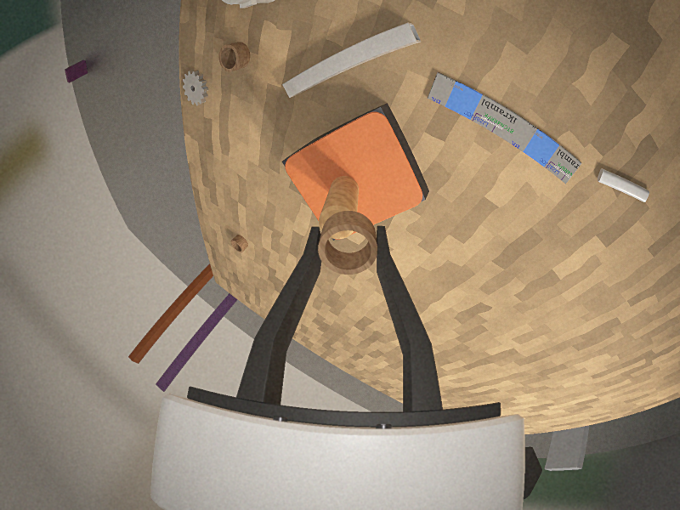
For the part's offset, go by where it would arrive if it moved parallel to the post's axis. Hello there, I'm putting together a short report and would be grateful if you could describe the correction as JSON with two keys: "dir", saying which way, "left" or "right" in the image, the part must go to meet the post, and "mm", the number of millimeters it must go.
{"dir": "left", "mm": 7.7}
